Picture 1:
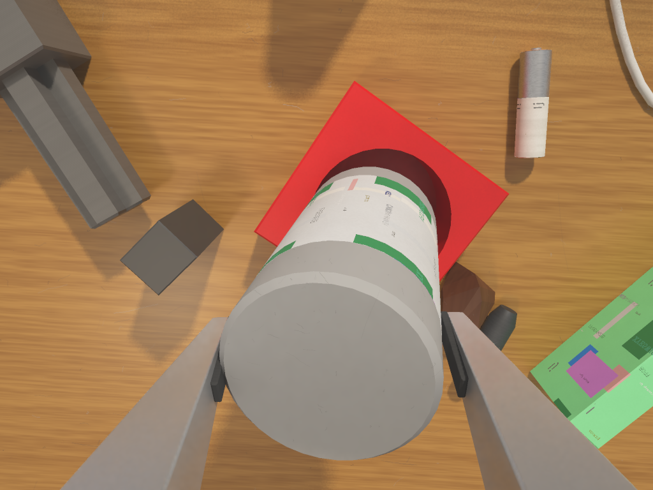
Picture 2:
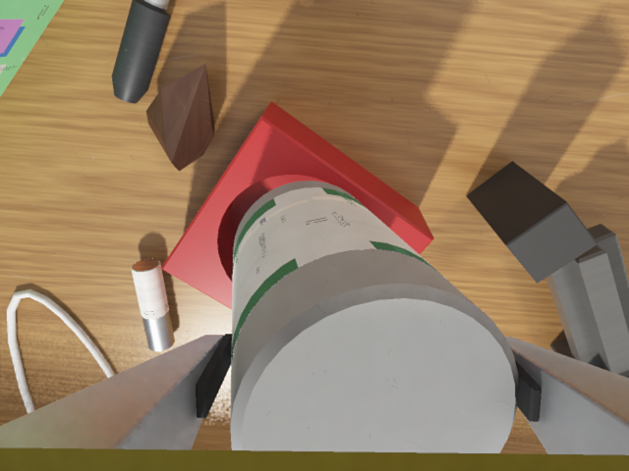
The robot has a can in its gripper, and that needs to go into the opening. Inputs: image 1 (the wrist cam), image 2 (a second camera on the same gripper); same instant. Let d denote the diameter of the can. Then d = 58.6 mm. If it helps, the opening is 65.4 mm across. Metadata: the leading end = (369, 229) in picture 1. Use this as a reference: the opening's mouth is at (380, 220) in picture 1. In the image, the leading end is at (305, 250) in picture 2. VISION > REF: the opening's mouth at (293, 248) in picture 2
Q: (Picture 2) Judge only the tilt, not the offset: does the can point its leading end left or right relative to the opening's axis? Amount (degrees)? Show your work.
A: Leading end at (305, 250)
50 mm back along its center line: (329, 302)
If it were straight, that would be at (300, 323)
The difference has a component of 26.4 px right
At about 3.23 px/mm, that's 26.4 / 3.23 = 8.2 mm
Its tail end leans asin(8.2 / 50) = 9° that way, so its leading end points left
So: left, 9°

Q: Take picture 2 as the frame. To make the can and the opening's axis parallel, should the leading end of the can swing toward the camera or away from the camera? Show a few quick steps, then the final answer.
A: Leading end at (305, 250)
50 mm back along its center line: (329, 302)
If it were straight, that would be at (300, 323)
The difference has a component of 20.6 px toward the camera
At about 2.7 px/mm, that's 20.6 / 2.7 = 7.6 mm
Its tail end leans asin(7.6 / 50) = 9° that way, so its leading end points away from the camera
So: toward

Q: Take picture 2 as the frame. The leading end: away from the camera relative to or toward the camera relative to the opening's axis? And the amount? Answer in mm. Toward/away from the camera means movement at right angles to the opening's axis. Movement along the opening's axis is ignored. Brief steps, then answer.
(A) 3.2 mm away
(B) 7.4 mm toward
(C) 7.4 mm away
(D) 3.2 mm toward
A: Picture 2: leading end at (305, 250), opening at (293, 248)
Picture 1: leading end at (369, 229), opening at (380, 220)
Let g be the gap along the axis, d the offset away from picture 2's camera, and s the offset to the right in picture 2
s ≈ 5.1 mm
In picture 2 it looks 0.3 mm out along the axis: 0.45 g + 0.89 d - 0.03 s = 0.3
In picture 1 it looks 1.9 mm out along the axis: 0.23 g - 0.84 d - 0.49 s = 1.9
Solving: g = 7.4 mm, d = -3.2 mm
So: D

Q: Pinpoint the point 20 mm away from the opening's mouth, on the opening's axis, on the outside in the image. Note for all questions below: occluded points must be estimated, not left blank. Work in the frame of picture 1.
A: (384, 230)

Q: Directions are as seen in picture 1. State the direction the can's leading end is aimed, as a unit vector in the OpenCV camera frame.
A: [0.19, -0.39, 0.90]

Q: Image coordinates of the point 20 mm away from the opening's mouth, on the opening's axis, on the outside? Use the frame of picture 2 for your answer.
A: (290, 271)

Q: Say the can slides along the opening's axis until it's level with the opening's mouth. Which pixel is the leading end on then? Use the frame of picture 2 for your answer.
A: (306, 242)

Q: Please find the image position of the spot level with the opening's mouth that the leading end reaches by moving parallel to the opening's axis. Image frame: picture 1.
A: (368, 225)

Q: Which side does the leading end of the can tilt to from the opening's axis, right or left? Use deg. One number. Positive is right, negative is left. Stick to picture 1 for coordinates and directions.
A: 10

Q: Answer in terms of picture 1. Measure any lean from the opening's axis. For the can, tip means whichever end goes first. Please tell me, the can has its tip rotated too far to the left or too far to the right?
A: Too far to the right.
